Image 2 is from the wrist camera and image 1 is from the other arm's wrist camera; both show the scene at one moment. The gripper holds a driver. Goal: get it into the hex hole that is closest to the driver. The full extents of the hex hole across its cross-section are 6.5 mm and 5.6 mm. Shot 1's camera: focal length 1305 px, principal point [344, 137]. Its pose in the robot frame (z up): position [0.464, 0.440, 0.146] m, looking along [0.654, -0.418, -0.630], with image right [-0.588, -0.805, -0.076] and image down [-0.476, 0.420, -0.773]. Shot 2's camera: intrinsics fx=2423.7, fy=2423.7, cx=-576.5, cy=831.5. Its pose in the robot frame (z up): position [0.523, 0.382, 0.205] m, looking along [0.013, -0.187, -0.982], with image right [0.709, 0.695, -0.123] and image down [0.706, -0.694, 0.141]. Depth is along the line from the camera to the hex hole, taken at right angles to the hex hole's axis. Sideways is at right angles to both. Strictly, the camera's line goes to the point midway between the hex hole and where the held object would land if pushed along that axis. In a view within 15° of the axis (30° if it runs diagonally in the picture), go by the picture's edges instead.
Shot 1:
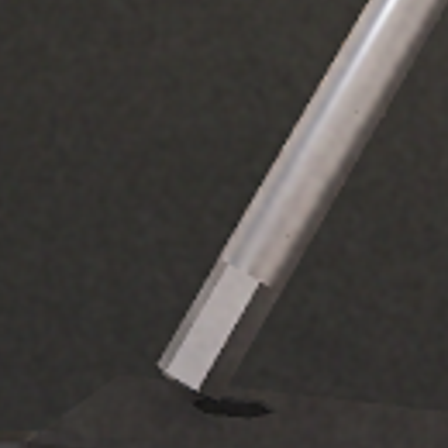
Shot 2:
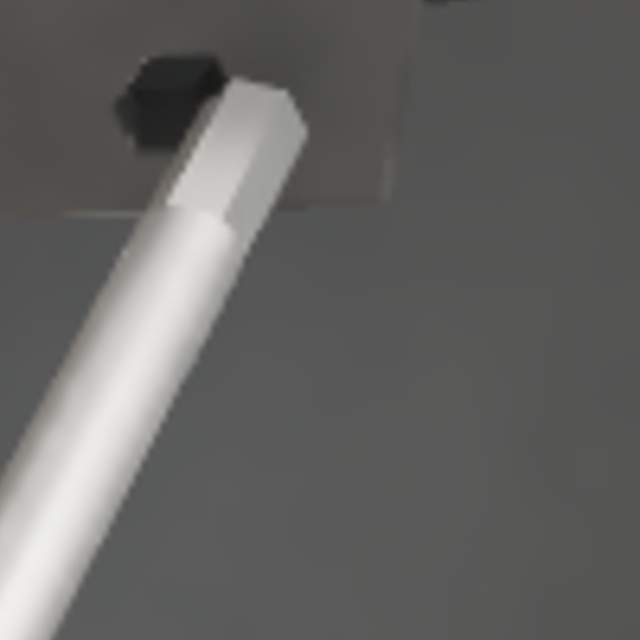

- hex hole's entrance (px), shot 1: [234, 406]
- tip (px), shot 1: [185, 386]
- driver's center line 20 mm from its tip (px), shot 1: [311, 168]
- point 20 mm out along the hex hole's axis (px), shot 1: [255, 153]
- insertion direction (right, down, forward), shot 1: [-0.08, 1.00, 0.04]
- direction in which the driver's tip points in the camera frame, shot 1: [-0.49, 0.86, -0.14]
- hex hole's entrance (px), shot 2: [176, 106]
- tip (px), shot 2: [256, 115]
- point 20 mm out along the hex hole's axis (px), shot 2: [205, 320]
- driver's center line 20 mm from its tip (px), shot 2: [114, 387]
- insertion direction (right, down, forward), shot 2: [0.14, -0.72, 0.68]
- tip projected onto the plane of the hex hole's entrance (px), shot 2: [254, 104]
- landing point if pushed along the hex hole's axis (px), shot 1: [184, 400]
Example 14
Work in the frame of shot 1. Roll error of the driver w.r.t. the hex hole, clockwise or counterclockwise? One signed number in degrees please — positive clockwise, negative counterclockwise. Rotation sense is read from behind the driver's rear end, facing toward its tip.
3
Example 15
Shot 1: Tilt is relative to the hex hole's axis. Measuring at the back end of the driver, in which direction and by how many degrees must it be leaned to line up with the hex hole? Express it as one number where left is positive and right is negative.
+26°
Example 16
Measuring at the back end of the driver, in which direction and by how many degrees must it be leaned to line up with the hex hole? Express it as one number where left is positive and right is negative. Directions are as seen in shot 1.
+26°
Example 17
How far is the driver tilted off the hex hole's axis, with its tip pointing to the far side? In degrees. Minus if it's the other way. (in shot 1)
-9
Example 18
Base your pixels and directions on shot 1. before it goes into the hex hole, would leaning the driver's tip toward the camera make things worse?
yes
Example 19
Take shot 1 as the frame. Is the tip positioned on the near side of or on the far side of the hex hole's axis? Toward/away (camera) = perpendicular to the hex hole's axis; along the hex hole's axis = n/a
far side
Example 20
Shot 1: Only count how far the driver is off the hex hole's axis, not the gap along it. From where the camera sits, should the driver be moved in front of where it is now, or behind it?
in front
